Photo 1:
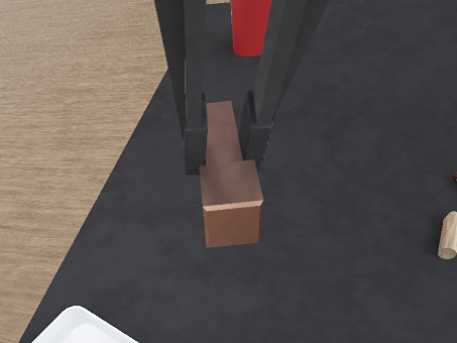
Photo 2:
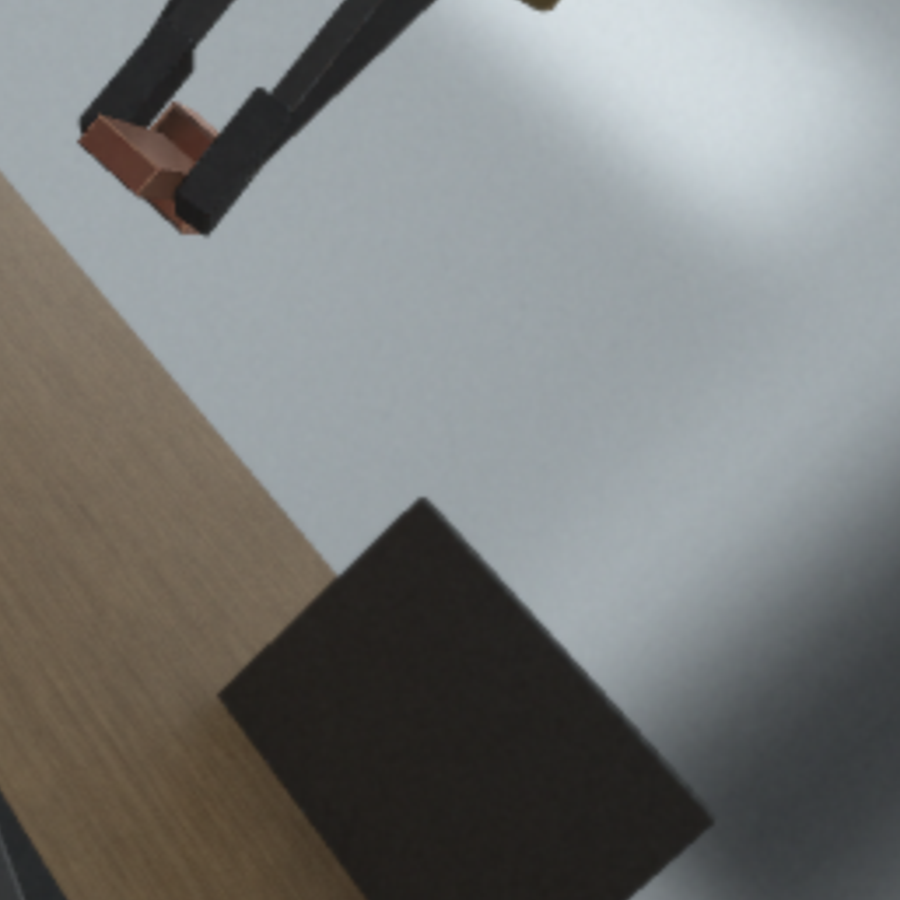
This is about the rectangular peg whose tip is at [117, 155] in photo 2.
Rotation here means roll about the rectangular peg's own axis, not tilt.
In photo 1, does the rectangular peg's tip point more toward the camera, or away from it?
Away
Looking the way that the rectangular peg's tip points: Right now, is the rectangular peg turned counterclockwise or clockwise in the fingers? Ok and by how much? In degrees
Counterclockwise, 5°
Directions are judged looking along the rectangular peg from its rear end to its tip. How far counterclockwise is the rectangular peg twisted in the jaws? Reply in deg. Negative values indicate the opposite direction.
5
